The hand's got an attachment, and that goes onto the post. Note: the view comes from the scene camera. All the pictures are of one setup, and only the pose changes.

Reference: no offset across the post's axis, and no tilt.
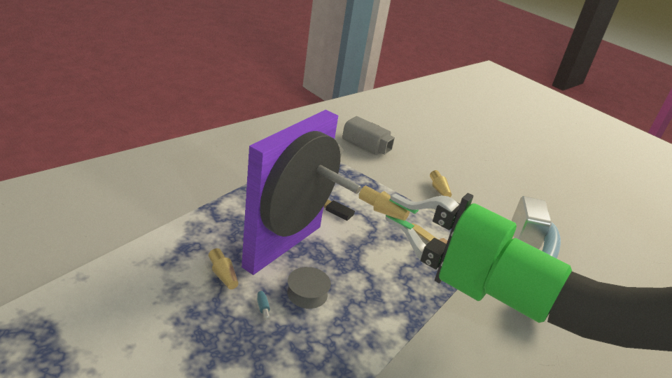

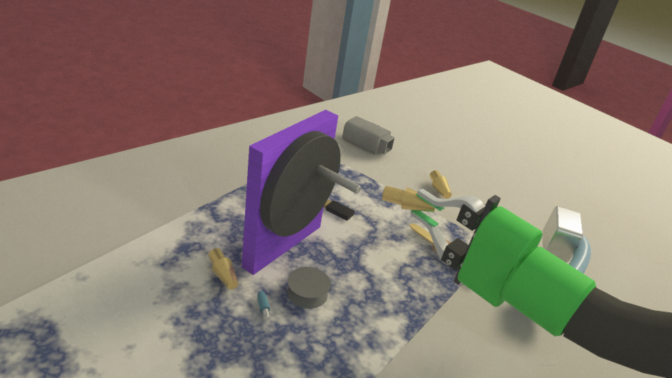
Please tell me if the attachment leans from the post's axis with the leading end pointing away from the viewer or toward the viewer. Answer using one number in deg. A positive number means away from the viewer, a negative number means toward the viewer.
-10
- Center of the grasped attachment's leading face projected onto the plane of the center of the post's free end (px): (362, 181)
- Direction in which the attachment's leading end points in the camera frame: [-0.93, -0.25, 0.27]
